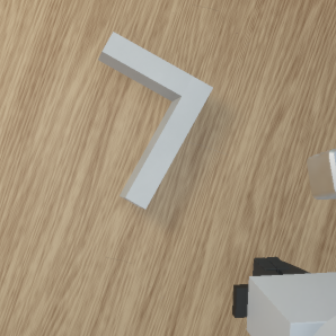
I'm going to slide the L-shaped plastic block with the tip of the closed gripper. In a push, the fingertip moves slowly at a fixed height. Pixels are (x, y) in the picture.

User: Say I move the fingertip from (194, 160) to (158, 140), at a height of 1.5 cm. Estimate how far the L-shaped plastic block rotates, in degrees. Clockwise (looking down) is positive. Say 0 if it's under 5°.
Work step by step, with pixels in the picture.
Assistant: In the picture, it goes mostly left.
The center of mass is at (156, 113).
The push's line passes below the center of mass.
Pushing left, below the center of mass, turns it clockwise.
Answer: 19
